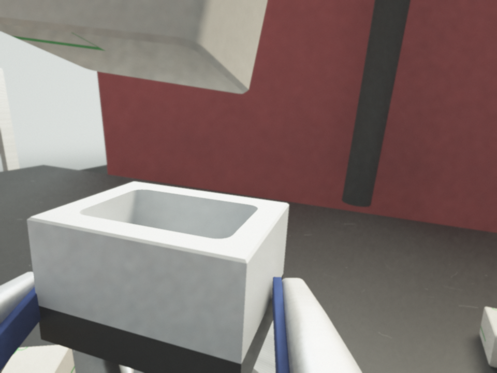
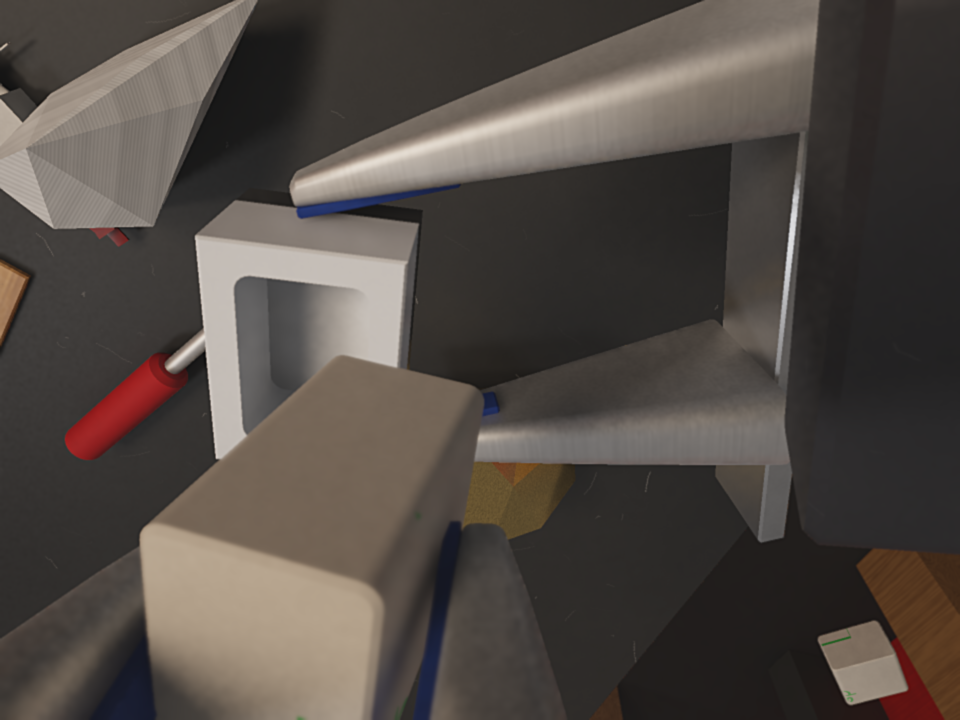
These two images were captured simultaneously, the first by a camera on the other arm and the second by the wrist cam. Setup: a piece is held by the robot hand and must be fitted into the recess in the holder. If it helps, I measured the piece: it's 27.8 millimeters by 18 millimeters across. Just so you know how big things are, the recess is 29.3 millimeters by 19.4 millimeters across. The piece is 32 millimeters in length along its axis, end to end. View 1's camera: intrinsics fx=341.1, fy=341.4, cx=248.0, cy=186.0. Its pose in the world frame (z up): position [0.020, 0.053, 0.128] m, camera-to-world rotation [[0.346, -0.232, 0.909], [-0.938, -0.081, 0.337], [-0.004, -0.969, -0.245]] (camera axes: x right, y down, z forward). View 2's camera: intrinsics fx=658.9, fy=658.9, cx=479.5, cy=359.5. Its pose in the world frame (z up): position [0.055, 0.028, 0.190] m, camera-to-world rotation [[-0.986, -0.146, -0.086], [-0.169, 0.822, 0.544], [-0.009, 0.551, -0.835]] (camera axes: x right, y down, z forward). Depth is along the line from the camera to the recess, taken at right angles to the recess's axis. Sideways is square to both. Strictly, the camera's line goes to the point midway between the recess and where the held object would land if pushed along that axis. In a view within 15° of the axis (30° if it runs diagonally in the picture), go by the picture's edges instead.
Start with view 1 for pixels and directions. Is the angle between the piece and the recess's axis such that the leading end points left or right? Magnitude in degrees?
left, 12°

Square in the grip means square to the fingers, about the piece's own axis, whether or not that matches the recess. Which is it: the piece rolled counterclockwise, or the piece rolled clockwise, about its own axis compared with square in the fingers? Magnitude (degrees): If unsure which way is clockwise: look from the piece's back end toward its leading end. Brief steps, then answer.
Across its leading end, its midline runs from [42, 49] to [224, 75]
Square in the fingers, that would run from [28, 43] to [229, 81]
So it's rolled about 10° clockwise
Answer: clockwise, 10°

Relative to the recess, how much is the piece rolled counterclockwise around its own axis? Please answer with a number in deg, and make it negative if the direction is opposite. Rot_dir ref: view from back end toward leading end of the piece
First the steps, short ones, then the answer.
Across its leading end, its midline runs from [42, 49] to [224, 75]
Matched to the recess, that would run from [41, 49] to [224, 76]
So it's rolled about 1° clockwise
Answer: -1

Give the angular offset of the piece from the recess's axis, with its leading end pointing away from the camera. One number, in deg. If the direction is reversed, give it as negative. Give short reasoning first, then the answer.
If it were straight, the piece would be seen about 94° from end-on
It's seen about 101° from end-on
Its back end leans 101 - 94 = 7° farther from the camera, so its leading end points closer to the camera
Answer: -7

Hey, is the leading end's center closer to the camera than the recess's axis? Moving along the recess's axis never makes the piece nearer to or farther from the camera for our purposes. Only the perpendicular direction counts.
yes
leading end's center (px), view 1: [125, 61]
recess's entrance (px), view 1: [173, 209]
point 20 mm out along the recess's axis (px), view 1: [173, 101]
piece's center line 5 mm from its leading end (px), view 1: [133, 20]
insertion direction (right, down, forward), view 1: [-0.05, 0.97, 0.25]
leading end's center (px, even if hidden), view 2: [396, 472]
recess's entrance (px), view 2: [302, 370]
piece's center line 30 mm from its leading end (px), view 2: [267, 679]
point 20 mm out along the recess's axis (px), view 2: [263, 452]
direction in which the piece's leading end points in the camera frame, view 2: [0.22, -0.38, 0.90]
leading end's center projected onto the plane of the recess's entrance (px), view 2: [416, 365]
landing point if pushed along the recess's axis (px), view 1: [132, 246]
